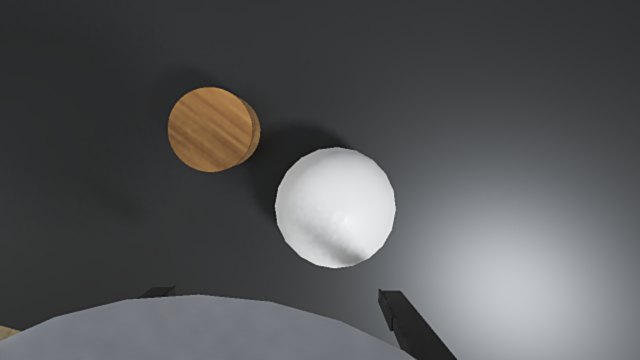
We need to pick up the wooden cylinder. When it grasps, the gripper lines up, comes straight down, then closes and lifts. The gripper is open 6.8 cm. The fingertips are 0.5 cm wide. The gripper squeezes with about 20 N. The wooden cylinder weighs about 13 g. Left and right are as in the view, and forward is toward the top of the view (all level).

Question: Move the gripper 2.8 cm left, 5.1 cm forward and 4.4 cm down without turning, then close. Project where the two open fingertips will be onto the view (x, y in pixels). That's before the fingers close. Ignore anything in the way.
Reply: [132, 138] and [296, 141]

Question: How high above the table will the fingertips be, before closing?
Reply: 0.7 cm

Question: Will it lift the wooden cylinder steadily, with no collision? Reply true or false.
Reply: true

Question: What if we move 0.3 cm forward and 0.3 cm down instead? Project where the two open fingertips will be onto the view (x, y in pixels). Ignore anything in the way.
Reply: [177, 281] and [377, 284]

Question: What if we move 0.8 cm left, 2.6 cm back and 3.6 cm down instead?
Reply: [181, 326] and [345, 328]

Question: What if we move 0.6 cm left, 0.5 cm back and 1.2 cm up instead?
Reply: [146, 321] and [364, 324]

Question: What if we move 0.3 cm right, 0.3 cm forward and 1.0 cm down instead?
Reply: [191, 275] and [382, 278]

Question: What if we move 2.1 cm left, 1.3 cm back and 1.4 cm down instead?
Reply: [128, 314] and [314, 316]
